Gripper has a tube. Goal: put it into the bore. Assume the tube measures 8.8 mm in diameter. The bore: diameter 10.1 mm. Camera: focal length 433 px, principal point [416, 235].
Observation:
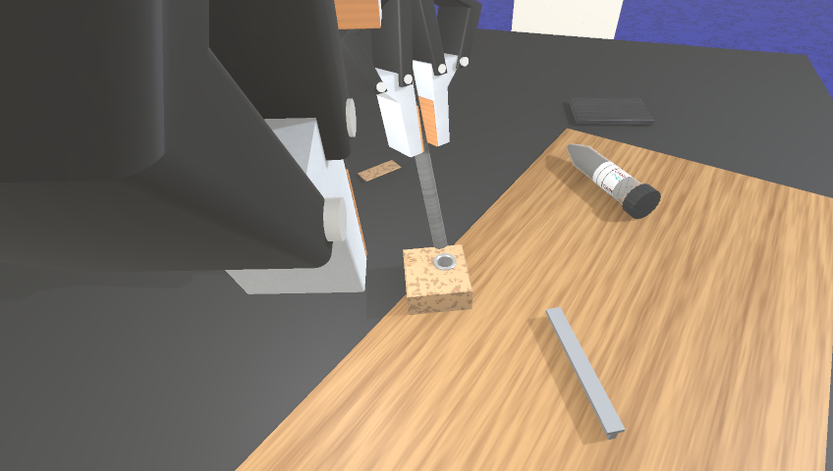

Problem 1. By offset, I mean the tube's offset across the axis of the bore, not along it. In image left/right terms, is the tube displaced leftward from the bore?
Yes
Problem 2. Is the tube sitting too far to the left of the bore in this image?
Yes
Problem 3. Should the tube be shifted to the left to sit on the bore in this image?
No
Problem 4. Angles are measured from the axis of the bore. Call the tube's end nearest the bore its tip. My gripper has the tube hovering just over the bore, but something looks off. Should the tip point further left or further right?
Further left.
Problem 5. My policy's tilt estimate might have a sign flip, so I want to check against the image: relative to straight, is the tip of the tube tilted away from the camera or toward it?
The tip is tilted toward the camera.
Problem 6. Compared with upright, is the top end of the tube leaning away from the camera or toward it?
away
